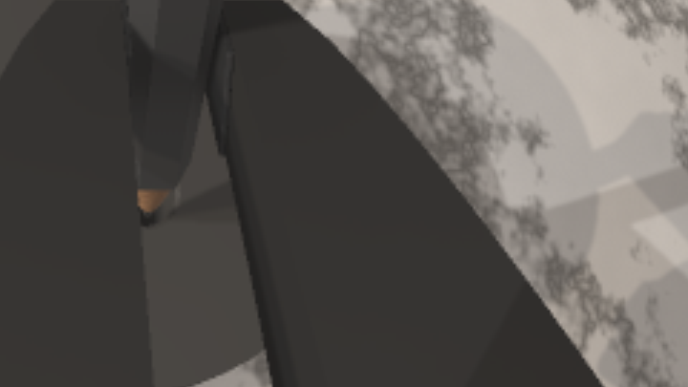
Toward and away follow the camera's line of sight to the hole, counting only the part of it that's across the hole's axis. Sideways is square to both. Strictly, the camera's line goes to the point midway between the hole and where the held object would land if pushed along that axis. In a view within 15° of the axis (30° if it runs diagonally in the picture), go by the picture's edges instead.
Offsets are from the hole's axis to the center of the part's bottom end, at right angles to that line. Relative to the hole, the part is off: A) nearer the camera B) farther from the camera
A

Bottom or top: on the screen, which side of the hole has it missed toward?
bottom

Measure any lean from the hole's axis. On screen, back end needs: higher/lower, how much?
Lower, 17°

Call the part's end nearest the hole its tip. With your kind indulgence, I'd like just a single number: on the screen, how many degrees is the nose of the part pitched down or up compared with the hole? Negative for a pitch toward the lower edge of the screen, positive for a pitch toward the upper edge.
-17°

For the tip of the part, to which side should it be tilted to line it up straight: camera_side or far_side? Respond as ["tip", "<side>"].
["tip", "camera_side"]

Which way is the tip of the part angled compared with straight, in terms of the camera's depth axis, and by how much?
Away from the camera, 12°
